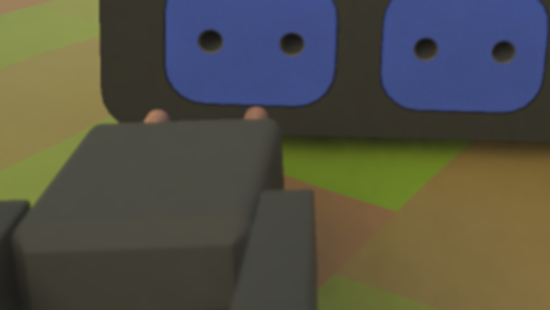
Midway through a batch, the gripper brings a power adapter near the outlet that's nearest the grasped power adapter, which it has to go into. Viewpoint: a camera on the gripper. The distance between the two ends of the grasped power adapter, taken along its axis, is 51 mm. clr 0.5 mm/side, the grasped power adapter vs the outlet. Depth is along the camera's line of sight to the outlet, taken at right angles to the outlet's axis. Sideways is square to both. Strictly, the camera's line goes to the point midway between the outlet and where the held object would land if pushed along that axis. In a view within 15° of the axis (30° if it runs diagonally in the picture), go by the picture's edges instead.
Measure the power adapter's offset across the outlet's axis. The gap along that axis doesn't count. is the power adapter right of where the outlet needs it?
no
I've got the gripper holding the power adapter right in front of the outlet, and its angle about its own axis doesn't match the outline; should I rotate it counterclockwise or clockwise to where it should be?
Rotate it 4.6° clockwise.
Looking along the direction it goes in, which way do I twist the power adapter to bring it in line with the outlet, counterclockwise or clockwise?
Twist it 4.6° clockwise.
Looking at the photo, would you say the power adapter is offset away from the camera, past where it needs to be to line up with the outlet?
Yes
